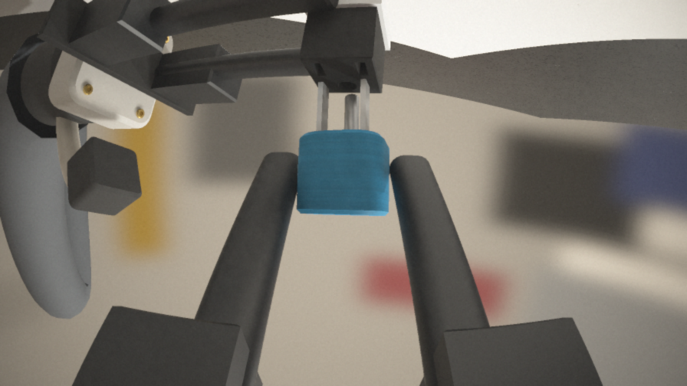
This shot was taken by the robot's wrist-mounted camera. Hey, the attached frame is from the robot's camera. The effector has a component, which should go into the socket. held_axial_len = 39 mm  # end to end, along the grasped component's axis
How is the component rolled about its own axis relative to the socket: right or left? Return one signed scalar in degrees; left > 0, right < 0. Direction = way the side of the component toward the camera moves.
2

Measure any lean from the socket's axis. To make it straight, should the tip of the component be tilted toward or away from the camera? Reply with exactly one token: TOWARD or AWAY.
AWAY

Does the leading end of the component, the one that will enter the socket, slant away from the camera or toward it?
toward

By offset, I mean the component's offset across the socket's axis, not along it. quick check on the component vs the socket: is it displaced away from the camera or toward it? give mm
away from the camera, 6 mm

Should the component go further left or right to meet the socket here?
left

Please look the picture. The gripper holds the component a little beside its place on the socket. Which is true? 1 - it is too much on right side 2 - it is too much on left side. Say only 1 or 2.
1

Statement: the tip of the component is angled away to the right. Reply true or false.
false
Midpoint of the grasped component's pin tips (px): (348, 89)
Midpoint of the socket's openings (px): (343, 77)
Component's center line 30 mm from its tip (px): (345, 184)
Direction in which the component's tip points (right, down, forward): [0.03, -1.00, 0.07]
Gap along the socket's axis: 1 mm
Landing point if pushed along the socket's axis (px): (348, 86)
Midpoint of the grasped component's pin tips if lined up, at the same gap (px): (343, 80)
